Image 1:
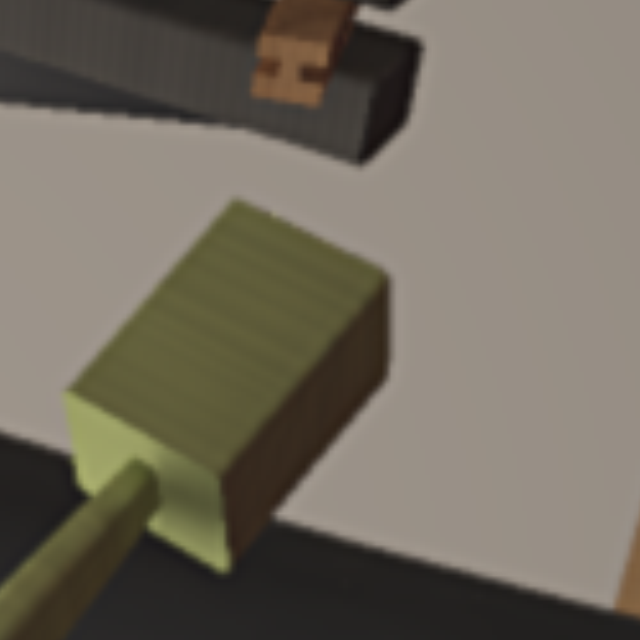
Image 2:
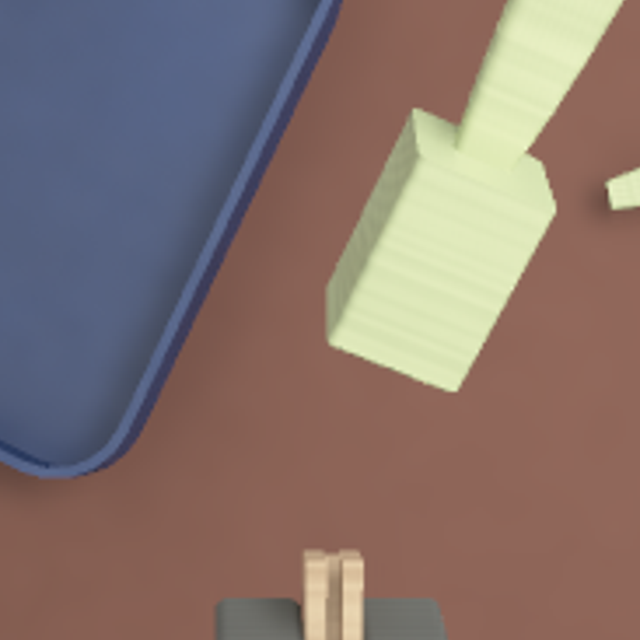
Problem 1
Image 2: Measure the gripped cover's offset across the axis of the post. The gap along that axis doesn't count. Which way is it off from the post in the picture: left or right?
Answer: Right
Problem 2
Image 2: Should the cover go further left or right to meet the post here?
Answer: left
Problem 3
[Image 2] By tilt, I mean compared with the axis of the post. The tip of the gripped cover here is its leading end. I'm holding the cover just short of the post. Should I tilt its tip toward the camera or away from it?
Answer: Toward the camera.
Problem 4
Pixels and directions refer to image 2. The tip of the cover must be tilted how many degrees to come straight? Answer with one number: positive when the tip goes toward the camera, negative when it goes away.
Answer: +21°
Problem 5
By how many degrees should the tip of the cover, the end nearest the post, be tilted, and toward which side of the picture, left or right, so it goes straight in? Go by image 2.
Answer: 24° to the right
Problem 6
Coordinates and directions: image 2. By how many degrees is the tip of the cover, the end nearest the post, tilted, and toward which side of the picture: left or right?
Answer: 24° to the left
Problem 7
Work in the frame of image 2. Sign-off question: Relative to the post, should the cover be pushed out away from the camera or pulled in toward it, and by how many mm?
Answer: In toward the camera, 8.8 mm
